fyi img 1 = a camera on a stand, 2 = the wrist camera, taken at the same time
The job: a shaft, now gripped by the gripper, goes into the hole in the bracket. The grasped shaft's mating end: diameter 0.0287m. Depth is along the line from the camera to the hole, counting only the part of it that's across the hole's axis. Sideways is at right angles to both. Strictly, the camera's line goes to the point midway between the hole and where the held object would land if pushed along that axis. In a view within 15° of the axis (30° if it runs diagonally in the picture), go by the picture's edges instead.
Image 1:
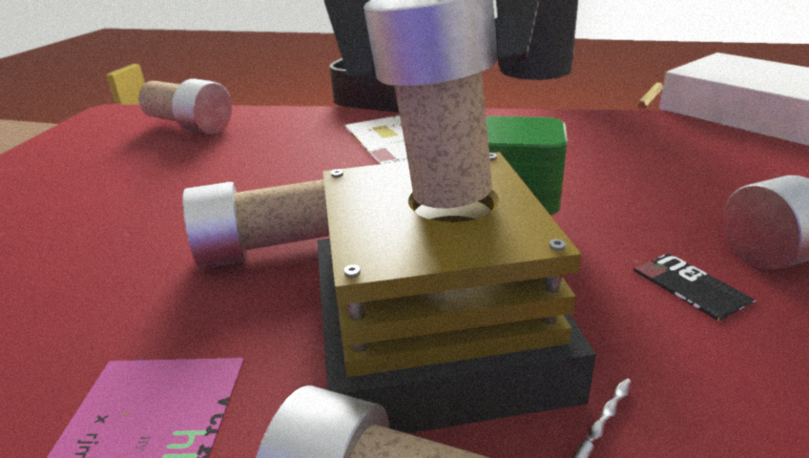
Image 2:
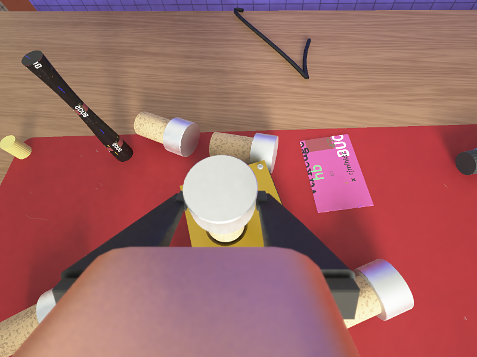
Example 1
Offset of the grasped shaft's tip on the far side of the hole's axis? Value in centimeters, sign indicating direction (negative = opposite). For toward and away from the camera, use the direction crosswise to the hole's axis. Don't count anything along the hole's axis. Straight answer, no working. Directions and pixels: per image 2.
0.0

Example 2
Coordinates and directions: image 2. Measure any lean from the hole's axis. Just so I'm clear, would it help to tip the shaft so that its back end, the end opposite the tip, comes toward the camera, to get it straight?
No

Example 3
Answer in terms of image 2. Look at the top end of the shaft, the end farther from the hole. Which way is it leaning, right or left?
Right

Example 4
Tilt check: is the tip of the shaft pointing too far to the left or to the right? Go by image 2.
left

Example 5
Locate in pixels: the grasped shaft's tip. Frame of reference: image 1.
x=452, y=189

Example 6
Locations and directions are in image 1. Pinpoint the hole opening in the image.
x=453, y=199

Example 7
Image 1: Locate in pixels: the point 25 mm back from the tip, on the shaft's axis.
x=443, y=123

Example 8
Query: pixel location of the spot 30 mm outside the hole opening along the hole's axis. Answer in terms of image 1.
x=452, y=120

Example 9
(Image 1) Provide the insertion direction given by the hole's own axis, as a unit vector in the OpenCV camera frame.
[0.04, 0.86, 0.50]

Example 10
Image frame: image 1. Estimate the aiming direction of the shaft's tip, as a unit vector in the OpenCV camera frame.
[0.16, 0.86, 0.48]

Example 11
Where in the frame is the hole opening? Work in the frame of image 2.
x=226, y=224

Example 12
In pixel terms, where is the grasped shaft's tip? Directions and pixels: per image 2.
x=225, y=222

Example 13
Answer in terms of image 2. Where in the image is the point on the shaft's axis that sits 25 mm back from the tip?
x=224, y=212

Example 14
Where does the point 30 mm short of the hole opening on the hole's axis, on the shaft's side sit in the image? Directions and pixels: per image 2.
x=219, y=211

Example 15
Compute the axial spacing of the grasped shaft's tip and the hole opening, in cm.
0.4

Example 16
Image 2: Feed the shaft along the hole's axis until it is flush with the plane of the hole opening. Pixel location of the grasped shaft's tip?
x=226, y=224

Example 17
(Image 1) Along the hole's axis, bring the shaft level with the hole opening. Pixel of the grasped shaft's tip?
x=452, y=199
